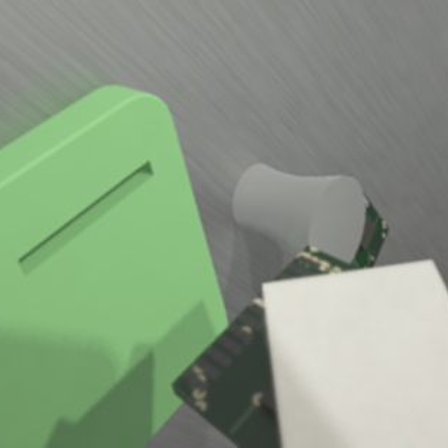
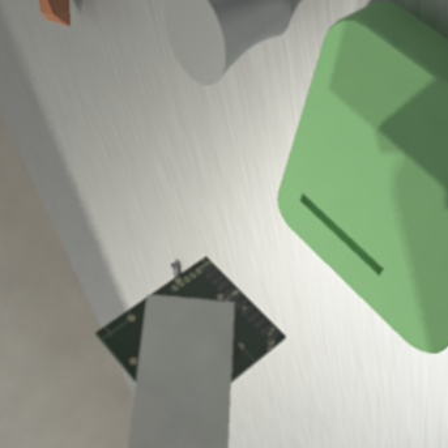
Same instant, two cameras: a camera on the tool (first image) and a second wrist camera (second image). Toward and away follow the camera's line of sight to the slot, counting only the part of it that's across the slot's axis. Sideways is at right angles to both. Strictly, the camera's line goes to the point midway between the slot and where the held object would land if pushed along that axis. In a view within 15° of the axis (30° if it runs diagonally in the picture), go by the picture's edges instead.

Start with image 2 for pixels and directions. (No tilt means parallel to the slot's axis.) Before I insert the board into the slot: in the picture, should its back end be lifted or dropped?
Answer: Lifted
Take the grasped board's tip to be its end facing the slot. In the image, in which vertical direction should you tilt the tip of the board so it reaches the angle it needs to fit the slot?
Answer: Down
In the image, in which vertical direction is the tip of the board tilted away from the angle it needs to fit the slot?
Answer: Up
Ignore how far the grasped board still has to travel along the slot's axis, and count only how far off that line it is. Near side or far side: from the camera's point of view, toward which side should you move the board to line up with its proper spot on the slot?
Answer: Far side
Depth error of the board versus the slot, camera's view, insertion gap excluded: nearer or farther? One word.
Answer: nearer
